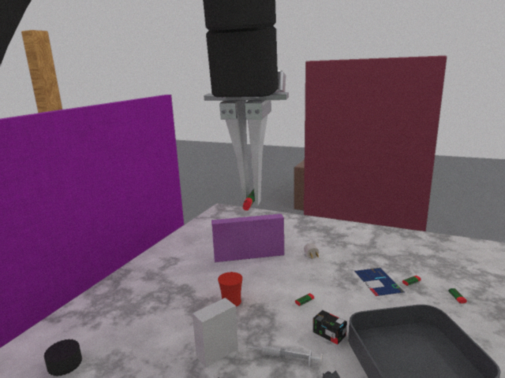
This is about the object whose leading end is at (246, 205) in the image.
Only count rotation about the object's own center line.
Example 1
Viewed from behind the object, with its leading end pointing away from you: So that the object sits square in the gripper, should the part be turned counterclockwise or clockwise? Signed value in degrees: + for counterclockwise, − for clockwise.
-18
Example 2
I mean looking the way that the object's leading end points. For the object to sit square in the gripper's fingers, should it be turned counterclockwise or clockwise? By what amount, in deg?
clockwise, 18°
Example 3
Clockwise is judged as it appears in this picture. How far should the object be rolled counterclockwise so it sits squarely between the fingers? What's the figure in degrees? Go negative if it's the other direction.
18
